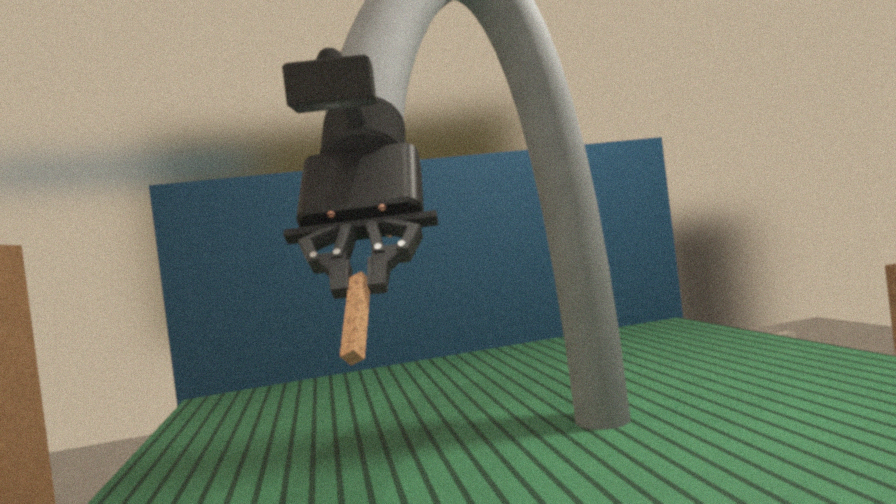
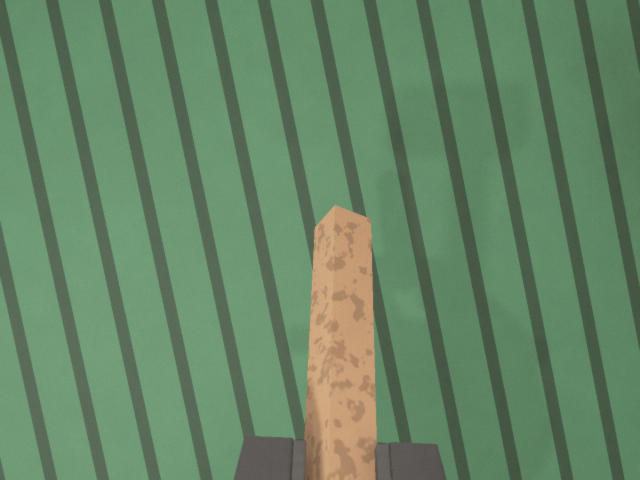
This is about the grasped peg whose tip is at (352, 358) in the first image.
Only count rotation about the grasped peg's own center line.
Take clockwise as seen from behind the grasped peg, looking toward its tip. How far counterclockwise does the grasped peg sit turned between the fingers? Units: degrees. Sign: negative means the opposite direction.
-26
